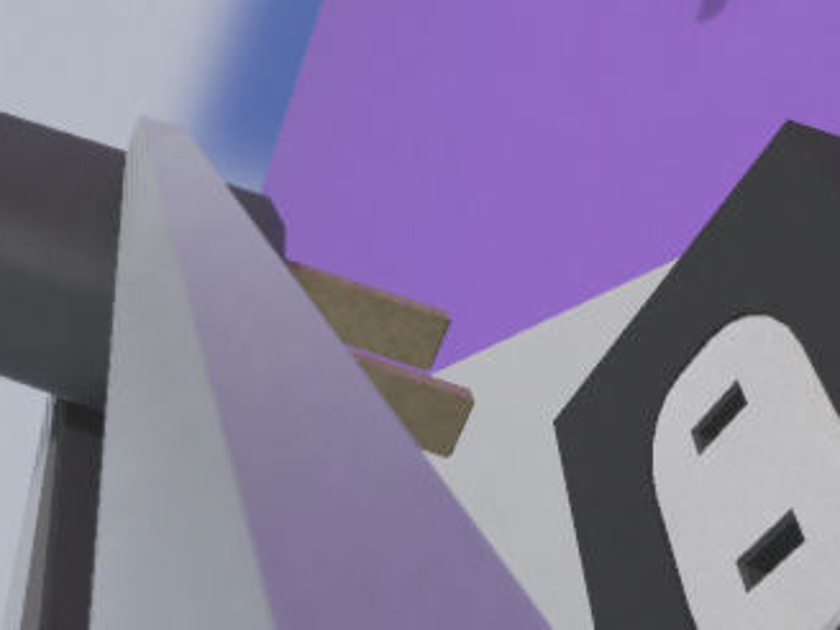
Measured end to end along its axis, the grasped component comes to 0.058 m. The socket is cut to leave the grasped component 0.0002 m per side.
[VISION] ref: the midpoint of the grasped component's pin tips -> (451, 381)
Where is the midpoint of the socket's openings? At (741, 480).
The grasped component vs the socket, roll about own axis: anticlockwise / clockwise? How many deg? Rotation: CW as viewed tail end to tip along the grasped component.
14° anticlockwise
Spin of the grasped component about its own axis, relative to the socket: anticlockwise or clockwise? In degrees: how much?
14° anticlockwise
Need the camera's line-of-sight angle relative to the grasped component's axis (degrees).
72
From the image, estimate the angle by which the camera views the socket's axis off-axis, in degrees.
58
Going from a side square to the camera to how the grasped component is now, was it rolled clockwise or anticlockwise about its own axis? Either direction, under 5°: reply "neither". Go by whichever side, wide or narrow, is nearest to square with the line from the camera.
Clockwise
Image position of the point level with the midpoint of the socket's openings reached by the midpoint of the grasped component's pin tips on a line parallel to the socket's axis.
(684, 468)
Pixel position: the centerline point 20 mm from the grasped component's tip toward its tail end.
(242, 311)
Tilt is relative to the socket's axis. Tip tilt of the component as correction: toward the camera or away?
As correction, the tip should be tilted 2° away from the camera.
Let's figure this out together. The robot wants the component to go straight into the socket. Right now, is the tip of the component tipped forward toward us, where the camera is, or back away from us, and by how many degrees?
Forward toward us, 2 degrees.
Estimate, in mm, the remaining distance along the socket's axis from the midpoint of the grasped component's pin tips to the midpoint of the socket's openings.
22 mm
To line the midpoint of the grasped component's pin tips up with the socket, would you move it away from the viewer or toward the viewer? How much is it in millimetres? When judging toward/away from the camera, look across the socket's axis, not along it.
8 mm toward
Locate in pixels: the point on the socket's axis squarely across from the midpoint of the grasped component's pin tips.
(485, 384)
